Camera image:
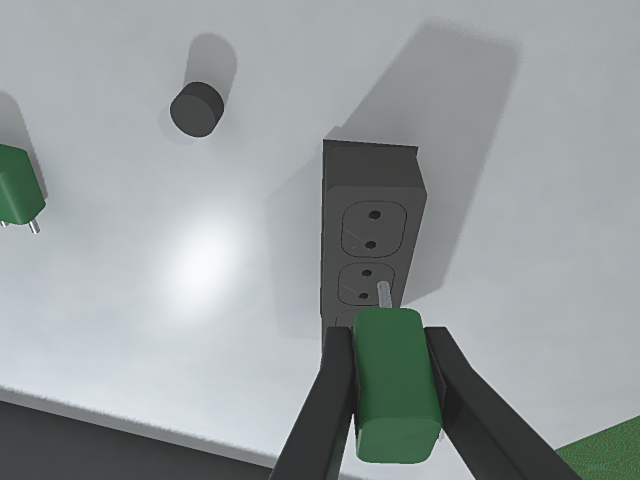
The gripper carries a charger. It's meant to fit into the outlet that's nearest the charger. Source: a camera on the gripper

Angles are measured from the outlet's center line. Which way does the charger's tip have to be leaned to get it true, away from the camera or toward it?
Toward
